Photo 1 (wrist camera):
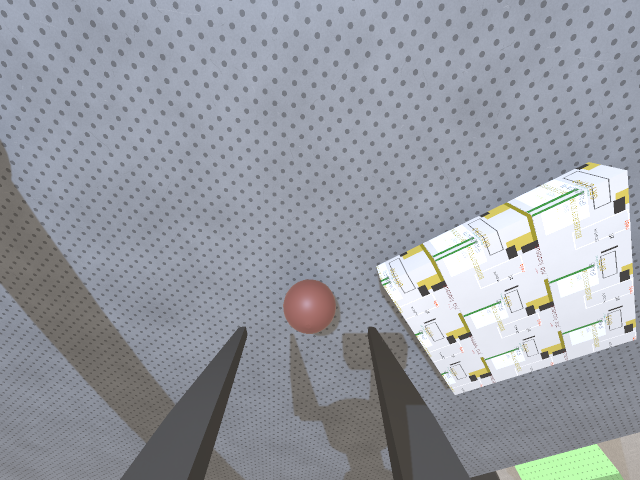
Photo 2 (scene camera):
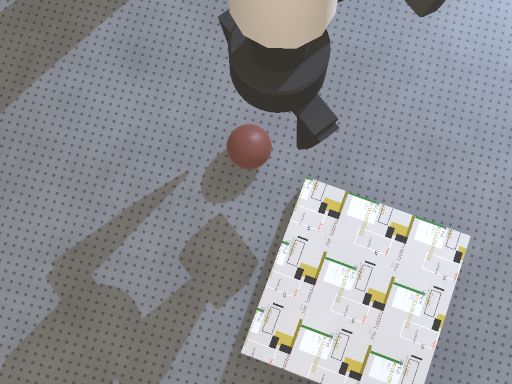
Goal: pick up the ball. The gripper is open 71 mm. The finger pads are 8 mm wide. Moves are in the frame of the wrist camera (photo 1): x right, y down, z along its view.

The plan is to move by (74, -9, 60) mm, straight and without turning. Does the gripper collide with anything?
Yes.
